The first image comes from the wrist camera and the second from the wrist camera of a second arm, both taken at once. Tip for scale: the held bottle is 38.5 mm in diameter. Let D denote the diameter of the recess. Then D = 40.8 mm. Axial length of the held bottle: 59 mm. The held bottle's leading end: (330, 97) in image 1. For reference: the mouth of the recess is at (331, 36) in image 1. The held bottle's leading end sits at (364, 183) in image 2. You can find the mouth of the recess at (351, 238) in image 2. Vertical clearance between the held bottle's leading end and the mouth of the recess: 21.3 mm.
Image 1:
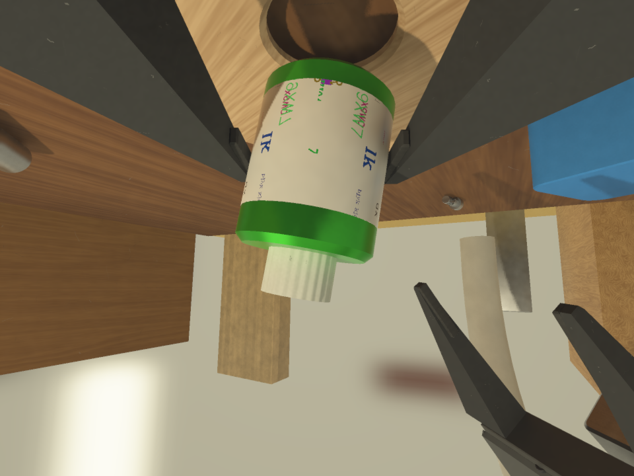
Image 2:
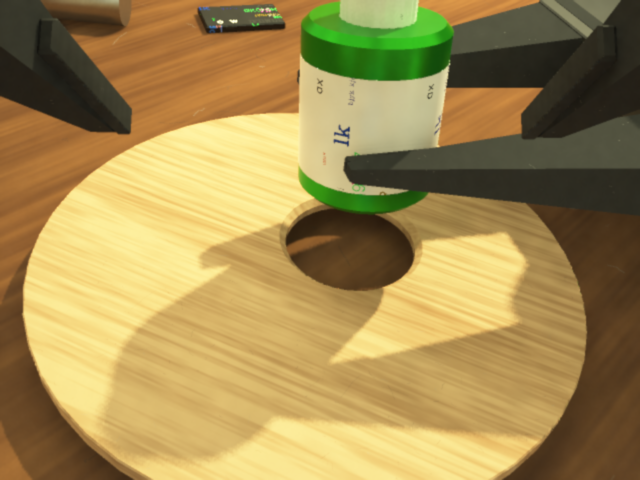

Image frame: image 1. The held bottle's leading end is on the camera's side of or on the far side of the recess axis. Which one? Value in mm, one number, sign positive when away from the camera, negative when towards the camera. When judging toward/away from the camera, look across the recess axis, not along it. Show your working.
Image 1: leading end at (330, 97), recess at (331, 36)
Image 2: leading end at (364, 183), recess at (351, 238)
Let g be the gap along the axis, d the offset away from image 1's camera, and s the offset to the right in image 1
s ≈ -0.1 mm
In image 1 it looks 15.5 mm out along the axis: 0.77 g + 0.64 d = 15.5
In image 2 it looks 16.4 mm out along the axis: 0.75 g - 0.3 d - 0.59 s = 16.4
Solving: g = 21.2 mm, d = -1.3 mm
Answer: -1.3
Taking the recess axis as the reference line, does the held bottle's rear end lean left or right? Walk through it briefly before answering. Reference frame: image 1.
Leading end at (330, 97)
50 mm back along its center line: (301, 262)
If it were straight, that would be at (329, 265)
The difference has a component of 28.2 px left
At about 3.59 px/mm, that's 28.2 / 3.59 = 7.9 mm
Its rear end leans asin(7.9 / 50) = 9° that way, so its leading end points right
Answer: left
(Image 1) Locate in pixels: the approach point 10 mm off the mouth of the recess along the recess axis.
(331, 66)
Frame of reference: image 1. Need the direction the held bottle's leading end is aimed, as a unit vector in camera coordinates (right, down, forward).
[0.17, -0.98, 0.13]
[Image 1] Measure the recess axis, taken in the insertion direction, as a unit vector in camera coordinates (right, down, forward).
[0.01, -0.99, 0.14]
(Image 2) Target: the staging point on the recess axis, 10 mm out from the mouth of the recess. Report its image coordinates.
(355, 214)
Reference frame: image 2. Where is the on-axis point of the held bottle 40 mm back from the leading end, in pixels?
(375, 46)
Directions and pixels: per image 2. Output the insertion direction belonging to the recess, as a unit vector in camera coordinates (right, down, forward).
[-0.09, 0.74, 0.67]
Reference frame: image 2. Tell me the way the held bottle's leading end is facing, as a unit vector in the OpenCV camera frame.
[-0.04, 0.83, 0.56]
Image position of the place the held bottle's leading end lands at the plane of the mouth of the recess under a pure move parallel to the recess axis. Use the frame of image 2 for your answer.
(355, 237)
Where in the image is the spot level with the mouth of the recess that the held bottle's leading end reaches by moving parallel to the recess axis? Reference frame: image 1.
(331, 33)
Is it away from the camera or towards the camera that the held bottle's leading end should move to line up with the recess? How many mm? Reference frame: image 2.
towards, 0.7 mm
